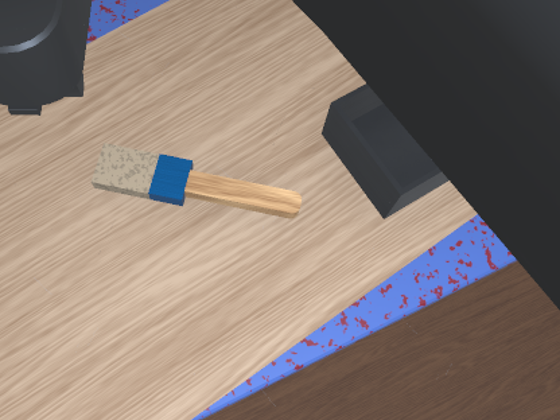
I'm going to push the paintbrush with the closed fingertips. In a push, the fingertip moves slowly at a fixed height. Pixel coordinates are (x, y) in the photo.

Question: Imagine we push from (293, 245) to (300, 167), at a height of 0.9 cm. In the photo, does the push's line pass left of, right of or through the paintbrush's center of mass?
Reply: Right of it

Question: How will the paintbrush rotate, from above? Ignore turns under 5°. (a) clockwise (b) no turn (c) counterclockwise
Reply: c
